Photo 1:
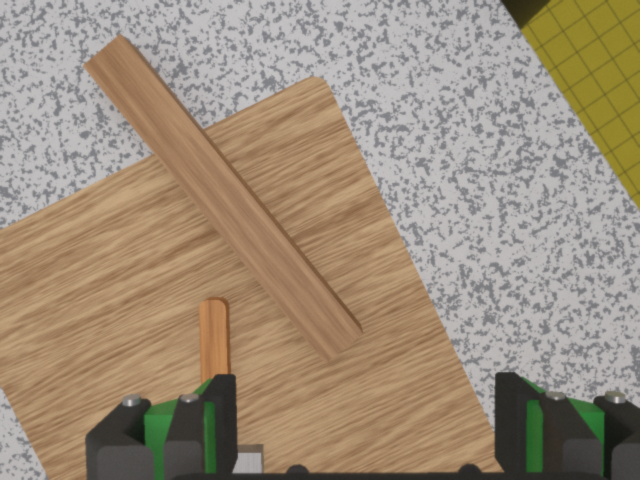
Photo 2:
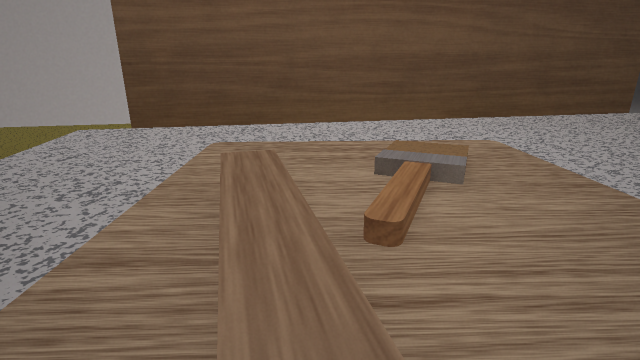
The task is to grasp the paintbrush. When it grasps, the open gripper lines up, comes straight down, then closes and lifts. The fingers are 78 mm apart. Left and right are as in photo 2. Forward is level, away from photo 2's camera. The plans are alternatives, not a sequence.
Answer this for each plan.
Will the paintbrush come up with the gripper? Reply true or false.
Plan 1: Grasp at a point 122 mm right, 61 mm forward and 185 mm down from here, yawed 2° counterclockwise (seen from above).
true
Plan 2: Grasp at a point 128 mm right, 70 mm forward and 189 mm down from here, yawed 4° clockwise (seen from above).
true
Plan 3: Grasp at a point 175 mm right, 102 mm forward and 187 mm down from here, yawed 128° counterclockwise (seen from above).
false
